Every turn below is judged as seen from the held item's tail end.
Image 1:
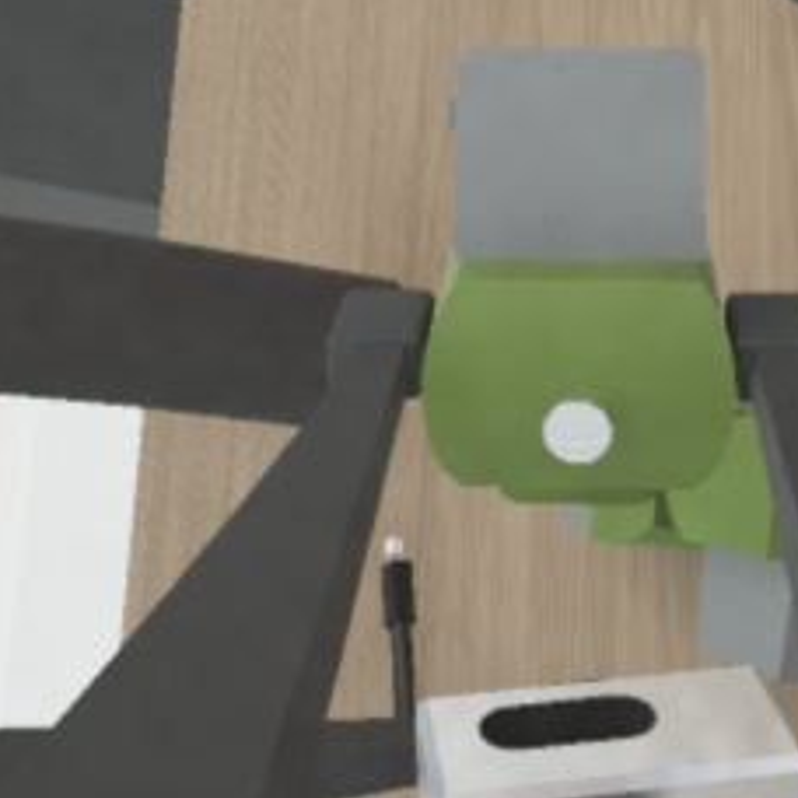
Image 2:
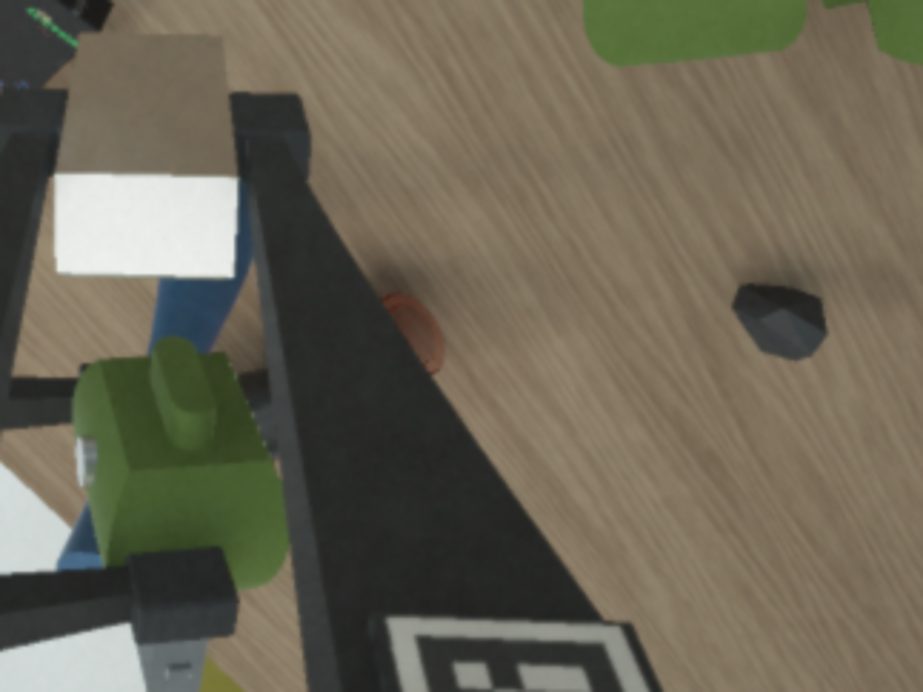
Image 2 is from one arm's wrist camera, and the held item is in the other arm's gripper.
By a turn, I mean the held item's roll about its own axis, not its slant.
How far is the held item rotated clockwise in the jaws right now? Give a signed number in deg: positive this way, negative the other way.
0
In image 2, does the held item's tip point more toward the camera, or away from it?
Toward
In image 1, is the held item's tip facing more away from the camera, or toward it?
Away
